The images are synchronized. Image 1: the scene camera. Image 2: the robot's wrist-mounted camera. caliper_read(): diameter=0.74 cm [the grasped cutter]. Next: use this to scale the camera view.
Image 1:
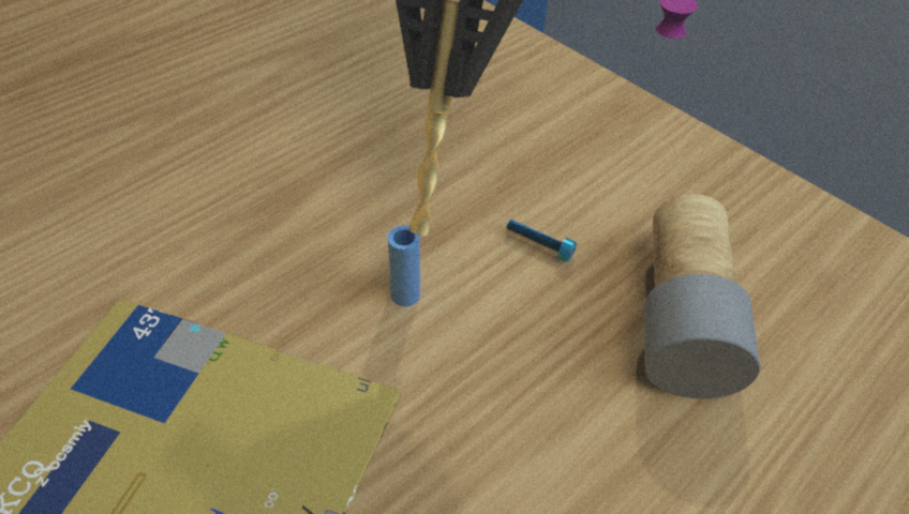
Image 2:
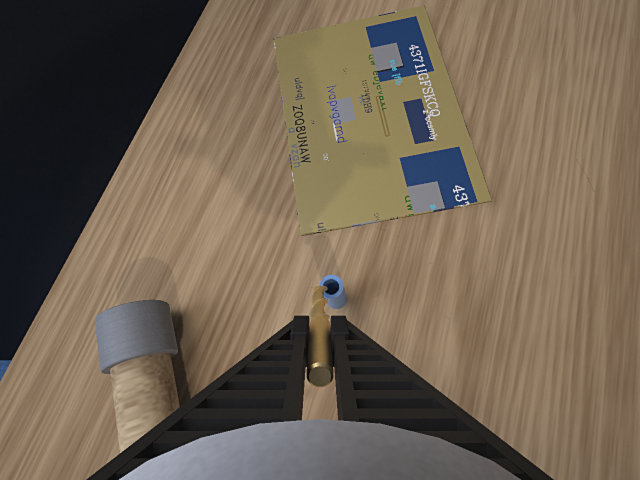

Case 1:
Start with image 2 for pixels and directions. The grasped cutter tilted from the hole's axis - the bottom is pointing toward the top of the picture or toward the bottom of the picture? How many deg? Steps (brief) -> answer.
Bottom at (320, 288)
50 mm back along its center line: (320, 331)
If it were straight, that would be at (303, 260)
The difference has a component of 68.4 px toward the bottom of the picture
At about 2.82 px/mm, that's 68.4 / 2.82 = 24.3 mm
Its top leans asin(24.3 / 50) = 29° that way, so its bottom points toward the top of the picture
=> Up, 29°
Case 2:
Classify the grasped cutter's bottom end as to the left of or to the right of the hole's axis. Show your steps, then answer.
Bottom at (320, 288), hole at (331, 286)
Gap along the axis ≈ 3.3 mm
Pushed straight in, it lands at (320, 290)
Its miss has a component of 10.6 px left
Scale that way ≈ 2.02 px/mm
Offset = 10.6 / 2.02 = 5.2 mm
=> Left
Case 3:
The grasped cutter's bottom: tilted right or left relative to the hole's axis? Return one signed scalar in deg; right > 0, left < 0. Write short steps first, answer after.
Bottom at (320, 288)
50 mm back along its center line: (320, 331)
If it were straight, that would be at (303, 260)
The difference has a component of 14.6 px right
At about 2.82 px/mm, that's 14.6 / 2.82 = 5.2 mm
Its top leans asin(5.2 / 50) = 6° that way, so its bottom points left
=> -6
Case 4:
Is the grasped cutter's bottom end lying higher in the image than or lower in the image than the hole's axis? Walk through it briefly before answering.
Bottom at (320, 288), hole at (331, 286)
Gap along the axis ≈ 3.3 mm
Pushed straight in, it lands at (320, 290)
Its miss has a component of 3.6 px toward the bottom of the picture
Scale that way ≈ 2.01 px/mm
Offset = 3.6 / 2.01 = 1.8 mm
=> Lower
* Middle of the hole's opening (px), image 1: (403, 237)
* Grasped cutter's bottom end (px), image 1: (419, 232)
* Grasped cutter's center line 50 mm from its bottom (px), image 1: (440, 92)
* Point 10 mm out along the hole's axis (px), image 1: (403, 217)
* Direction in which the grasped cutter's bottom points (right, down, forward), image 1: [-0.16, 0.93, 0.34]
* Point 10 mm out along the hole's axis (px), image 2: (329, 281)
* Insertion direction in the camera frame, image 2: [0.12, 0.33, 0.94]
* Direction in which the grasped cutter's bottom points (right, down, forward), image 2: [0.00, -0.17, 0.99]
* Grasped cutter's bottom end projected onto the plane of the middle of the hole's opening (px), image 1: (419, 239)
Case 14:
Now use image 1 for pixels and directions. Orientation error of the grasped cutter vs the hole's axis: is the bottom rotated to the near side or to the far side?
Near side
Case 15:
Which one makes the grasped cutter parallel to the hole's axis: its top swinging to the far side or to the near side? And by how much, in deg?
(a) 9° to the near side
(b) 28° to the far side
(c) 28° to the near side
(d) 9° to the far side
c
